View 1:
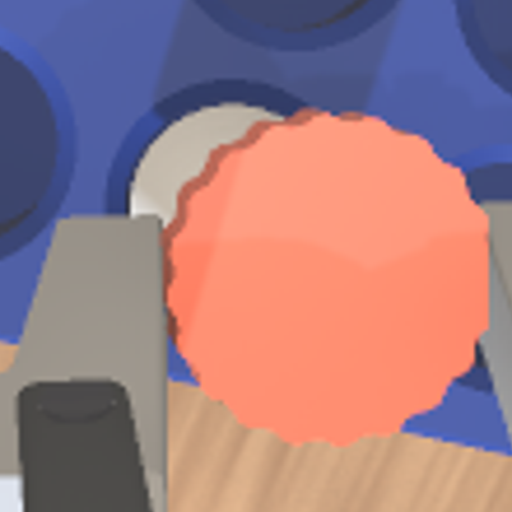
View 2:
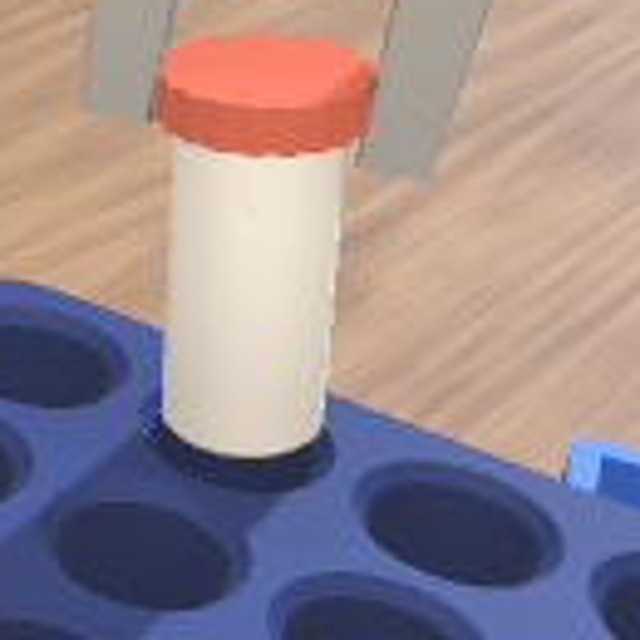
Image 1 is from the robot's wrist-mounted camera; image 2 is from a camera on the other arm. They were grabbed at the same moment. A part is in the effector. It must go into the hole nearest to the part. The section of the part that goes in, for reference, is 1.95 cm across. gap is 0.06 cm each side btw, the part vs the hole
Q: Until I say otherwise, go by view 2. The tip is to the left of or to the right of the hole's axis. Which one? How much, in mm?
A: 0 mm
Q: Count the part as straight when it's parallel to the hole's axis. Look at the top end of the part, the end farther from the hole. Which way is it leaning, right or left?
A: Left
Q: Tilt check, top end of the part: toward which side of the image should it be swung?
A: Right
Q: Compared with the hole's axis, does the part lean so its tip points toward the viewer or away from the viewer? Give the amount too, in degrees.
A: toward, 1°
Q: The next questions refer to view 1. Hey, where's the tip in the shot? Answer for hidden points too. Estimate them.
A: (229, 206)
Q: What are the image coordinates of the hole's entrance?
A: (231, 206)
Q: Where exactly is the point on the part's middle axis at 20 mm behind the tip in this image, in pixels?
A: (266, 233)
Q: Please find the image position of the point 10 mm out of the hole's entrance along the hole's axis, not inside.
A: (233, 217)
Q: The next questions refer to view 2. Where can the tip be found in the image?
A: (240, 420)
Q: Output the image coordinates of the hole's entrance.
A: (235, 434)
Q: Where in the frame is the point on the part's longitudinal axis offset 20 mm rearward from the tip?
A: (250, 277)
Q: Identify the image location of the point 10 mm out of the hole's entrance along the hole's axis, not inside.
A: (251, 367)
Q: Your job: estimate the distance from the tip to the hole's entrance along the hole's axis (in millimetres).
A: 2 mm
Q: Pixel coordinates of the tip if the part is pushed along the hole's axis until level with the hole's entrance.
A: (236, 435)
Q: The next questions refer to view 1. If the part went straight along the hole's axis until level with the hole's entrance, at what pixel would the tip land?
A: (229, 203)
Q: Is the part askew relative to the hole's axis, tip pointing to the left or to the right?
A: left
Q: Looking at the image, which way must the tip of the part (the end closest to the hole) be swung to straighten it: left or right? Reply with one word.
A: right
